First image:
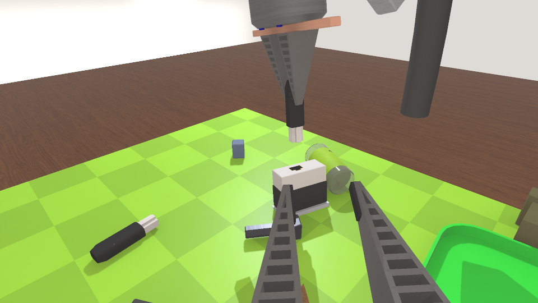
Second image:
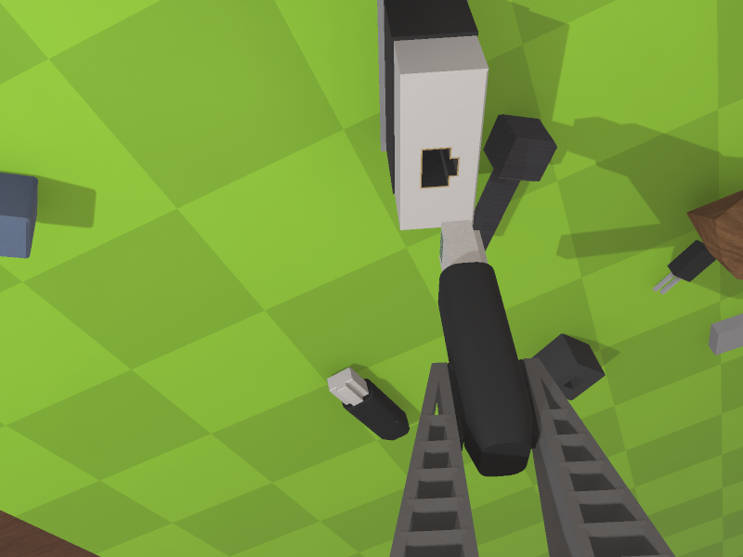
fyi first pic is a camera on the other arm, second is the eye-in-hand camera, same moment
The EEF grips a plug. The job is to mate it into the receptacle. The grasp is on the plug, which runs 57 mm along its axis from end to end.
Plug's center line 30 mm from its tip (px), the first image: [294, 109]
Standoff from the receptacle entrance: 27.8 mm
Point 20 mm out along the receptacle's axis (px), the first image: [295, 148]
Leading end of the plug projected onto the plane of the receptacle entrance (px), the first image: [297, 167]

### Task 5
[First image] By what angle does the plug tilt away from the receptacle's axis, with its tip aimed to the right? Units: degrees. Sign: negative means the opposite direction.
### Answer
0
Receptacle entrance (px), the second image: [435, 168]
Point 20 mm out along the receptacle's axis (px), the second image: [446, 219]

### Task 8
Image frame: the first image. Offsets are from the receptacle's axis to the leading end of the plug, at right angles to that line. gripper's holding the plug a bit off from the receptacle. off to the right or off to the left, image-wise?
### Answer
to the right

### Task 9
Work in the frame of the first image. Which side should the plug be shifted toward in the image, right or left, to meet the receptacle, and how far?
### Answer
Left, 1.1 mm
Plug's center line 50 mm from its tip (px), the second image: [497, 427]
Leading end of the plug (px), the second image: [454, 239]
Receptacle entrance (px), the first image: [295, 167]
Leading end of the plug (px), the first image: [296, 140]
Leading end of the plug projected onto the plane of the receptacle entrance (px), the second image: [437, 165]
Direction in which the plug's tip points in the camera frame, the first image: [0.06, 0.93, 0.35]

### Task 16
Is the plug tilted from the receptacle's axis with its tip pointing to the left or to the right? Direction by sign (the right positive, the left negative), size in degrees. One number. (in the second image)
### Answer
0

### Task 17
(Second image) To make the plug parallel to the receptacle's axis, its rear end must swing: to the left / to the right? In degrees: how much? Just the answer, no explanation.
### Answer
0°
